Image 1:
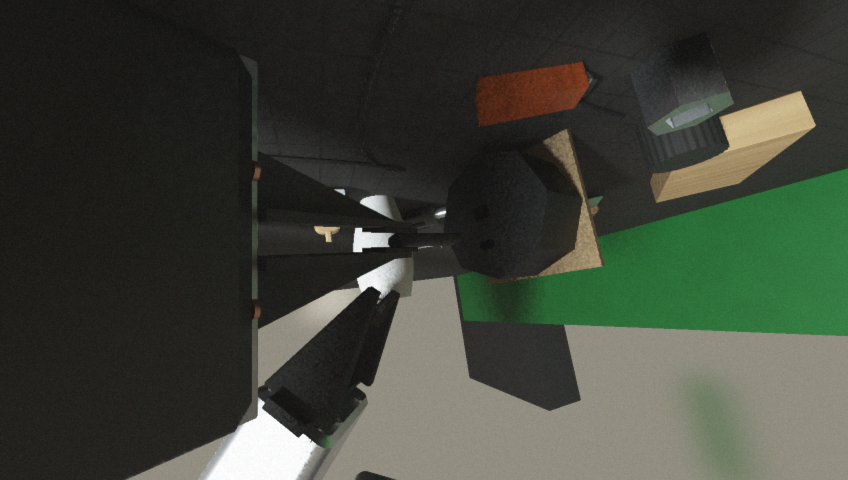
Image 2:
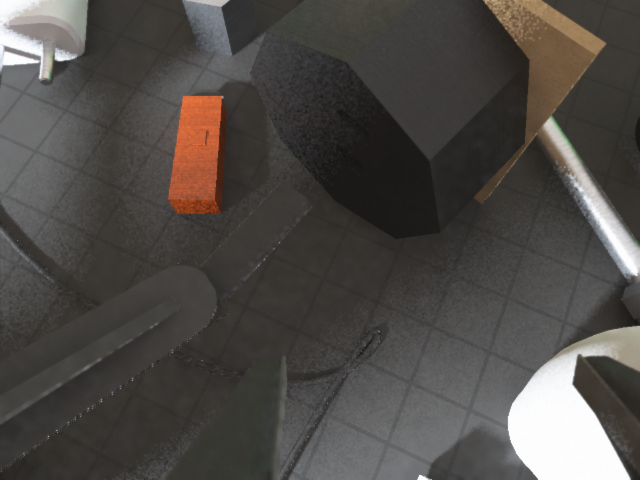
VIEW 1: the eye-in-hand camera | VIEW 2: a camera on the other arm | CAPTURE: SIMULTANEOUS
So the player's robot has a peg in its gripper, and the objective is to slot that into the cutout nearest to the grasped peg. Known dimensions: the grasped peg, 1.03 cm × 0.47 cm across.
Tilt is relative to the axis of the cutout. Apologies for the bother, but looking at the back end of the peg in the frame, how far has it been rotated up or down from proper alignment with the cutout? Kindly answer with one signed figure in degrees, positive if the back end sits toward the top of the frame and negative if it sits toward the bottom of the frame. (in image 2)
-4°

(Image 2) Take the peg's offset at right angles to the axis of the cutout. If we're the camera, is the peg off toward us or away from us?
away from us

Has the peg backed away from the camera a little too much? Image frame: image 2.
Yes

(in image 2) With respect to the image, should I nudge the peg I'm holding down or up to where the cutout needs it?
up
